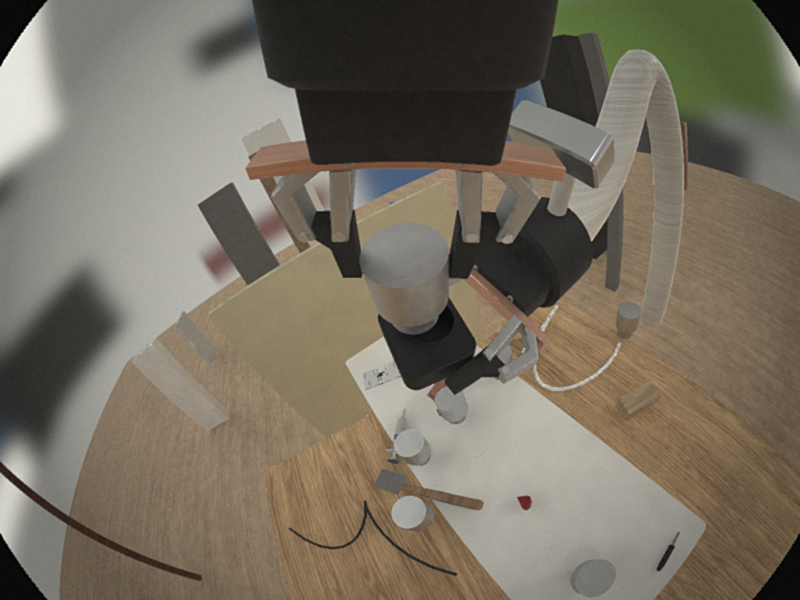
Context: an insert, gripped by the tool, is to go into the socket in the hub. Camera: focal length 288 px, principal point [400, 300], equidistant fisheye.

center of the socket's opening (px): [429, 320]
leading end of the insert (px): [414, 313]
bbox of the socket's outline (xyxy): [405, 299, 453, 342]
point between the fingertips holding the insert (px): [405, 269]
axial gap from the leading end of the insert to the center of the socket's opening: 8.8 mm
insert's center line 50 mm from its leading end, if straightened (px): [405, 256]
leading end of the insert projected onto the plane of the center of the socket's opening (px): [415, 320]
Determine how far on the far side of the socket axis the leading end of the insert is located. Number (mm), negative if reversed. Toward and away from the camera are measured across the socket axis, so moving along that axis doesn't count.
0.6
